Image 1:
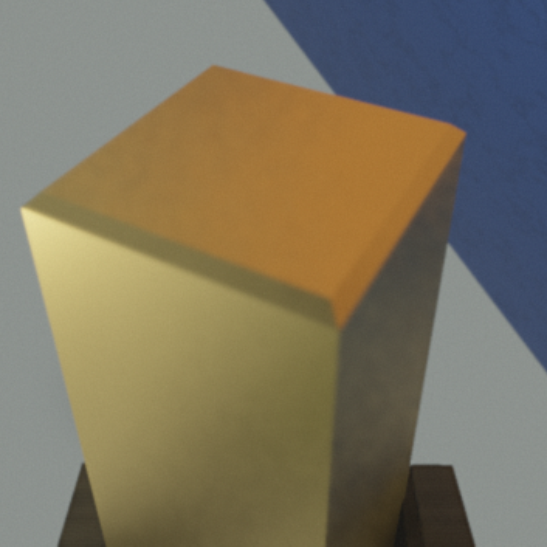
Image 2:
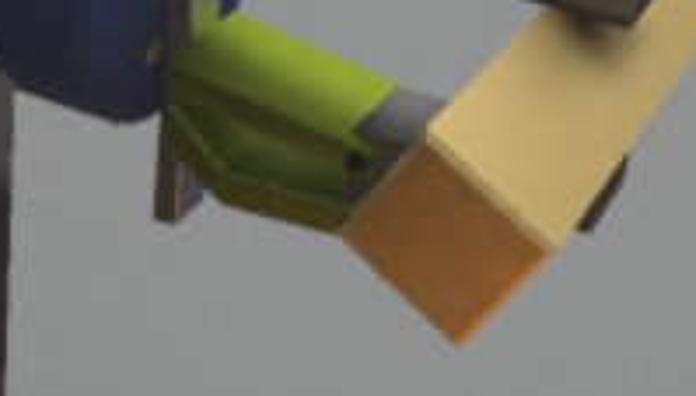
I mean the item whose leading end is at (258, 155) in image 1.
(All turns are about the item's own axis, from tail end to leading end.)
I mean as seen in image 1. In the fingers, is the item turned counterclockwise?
No
